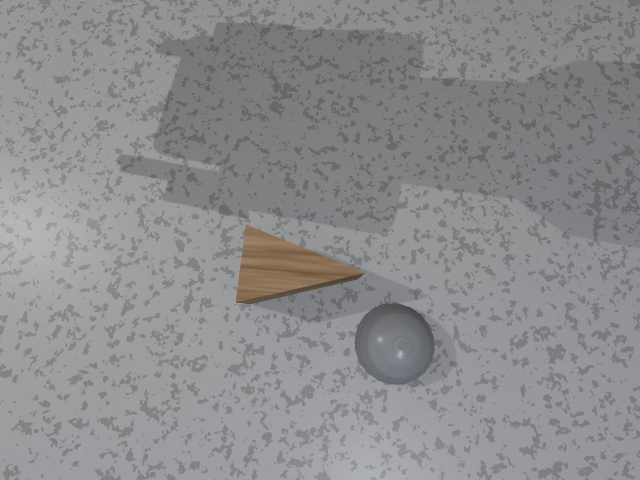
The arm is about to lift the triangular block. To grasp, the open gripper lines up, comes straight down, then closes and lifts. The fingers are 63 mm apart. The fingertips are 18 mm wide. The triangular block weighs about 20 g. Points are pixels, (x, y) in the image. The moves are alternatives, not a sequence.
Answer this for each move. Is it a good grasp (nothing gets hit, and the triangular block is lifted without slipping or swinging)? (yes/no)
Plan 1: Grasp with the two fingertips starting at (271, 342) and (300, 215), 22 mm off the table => yes
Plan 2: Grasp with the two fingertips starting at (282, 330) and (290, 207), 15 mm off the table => yes
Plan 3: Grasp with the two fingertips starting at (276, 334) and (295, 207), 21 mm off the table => yes
